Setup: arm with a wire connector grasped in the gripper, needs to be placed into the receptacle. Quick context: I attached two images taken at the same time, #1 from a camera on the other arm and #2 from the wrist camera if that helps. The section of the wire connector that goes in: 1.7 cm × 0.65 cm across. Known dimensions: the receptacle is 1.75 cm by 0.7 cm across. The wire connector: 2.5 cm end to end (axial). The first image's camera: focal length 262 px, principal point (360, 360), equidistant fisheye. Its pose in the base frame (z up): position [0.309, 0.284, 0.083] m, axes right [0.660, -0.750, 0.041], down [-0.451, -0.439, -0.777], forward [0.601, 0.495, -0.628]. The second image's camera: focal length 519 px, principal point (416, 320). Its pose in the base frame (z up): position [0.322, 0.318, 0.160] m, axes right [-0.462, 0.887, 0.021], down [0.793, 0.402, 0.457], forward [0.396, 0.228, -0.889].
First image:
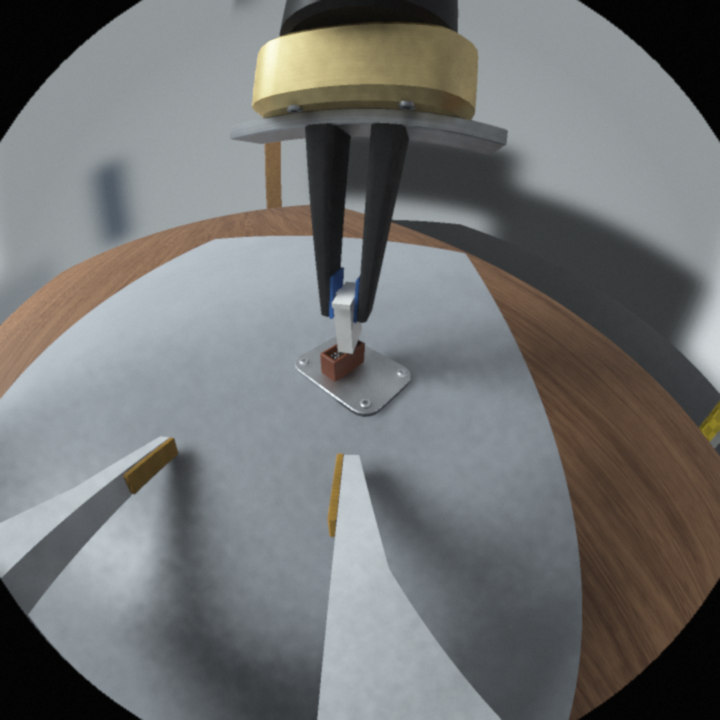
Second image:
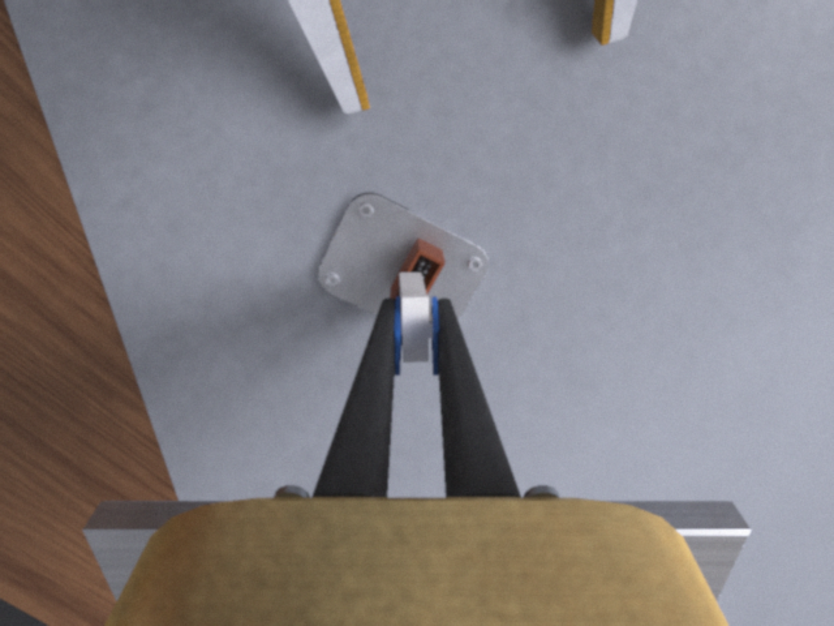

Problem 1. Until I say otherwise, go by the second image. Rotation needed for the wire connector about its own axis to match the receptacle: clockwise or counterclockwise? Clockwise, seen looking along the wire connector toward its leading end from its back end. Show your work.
Across its leading end, its midline runs from (399, 299) to (420, 298)
Matched to the receptacle, that would run from (401, 294) to (419, 303)
So it's rolled about 28° counterclockwise
Answer: Clockwise
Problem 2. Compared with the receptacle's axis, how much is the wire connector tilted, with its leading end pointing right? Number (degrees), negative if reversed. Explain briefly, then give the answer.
Leading end at (410, 298)
20 mm back along its center line: (414, 323)
If it were straight, that would be at (411, 329)
The difference has a component of 3.4 px right
At about 3.66 px/mm, that's 3.4 / 3.66 = 0.9 mm
Its back end leans asin(0.9 / 20) = 3° that way, so its leading end points left
Answer: -3
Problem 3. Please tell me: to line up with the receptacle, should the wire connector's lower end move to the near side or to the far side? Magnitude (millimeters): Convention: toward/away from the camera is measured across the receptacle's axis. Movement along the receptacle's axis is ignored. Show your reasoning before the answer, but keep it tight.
The second image: leading end at (410, 298), receptacle at (416, 283)
The first image: leading end at (350, 340), receptacle at (343, 347)
Let g be the gap along the axis, d the offset away from the second image's camera, and s the offset to the right in the second image
s ≈ -2.2 mm
In the second image it looks 4.6 mm out along the axis: 0.39 g + 0.92 d + 0.02 s = 4.6
In the first image it looks 3.2 mm out along the axis: 0.81 g + 0.57 d + 0.15 s = 3.2
Solving: g = 1.1 mm, d = 4.6 mm
Answer: 4.6 mm to the near side
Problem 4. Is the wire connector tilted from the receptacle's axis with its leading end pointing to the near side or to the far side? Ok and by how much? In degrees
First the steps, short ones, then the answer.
If it were straight, the wire connector would be seen about 25° from end-on
It's seen about 20° from end-on
Its back end leans 25 - 20 = 5° to the near side, so its leading end points to the far side
Answer: 5° to the far side
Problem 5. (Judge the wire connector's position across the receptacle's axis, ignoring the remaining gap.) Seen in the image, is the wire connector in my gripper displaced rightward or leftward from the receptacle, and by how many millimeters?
Leftward, 2.2 mm
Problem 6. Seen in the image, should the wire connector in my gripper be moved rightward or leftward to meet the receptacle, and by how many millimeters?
Rightward, 2.2 mm
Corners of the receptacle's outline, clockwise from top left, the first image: (323, 353), (350, 336), (362, 342), (334, 360)
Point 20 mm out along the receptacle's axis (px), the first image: (343, 307)
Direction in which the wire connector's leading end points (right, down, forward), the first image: [0.02, 0.73, 0.69]
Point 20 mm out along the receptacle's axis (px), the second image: (418, 312)
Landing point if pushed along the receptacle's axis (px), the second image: (410, 297)
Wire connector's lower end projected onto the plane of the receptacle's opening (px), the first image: (350, 342)
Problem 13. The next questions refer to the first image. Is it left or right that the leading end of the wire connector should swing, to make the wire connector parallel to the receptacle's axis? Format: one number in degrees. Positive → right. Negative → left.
-4
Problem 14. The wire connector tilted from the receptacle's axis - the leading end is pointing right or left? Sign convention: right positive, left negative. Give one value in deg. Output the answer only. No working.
4
